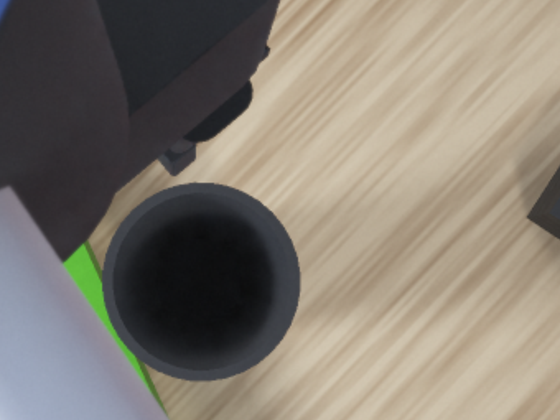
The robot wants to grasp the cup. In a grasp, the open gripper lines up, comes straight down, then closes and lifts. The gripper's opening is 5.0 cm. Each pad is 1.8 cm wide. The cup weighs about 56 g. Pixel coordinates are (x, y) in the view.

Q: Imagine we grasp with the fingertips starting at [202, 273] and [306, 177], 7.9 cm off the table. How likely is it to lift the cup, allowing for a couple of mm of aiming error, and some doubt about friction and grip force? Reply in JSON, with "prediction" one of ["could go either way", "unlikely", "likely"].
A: {"prediction": "likely"}
